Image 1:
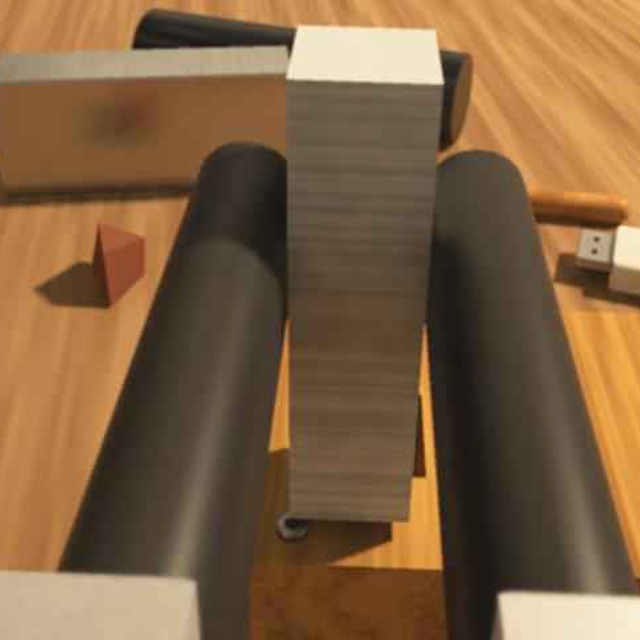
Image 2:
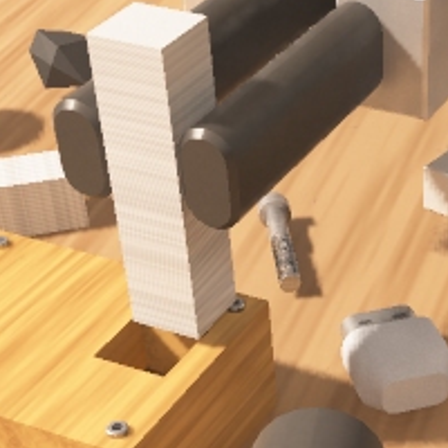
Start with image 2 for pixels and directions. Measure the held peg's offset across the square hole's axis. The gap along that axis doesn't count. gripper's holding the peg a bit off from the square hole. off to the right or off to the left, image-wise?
to the right

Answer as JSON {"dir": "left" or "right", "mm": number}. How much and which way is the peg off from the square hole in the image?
{"dir": "right", "mm": 8.5}

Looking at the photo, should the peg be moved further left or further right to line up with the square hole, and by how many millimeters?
Further left, 8.5 mm

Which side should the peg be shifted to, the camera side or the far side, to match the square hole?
The camera side, 7.7 mm.
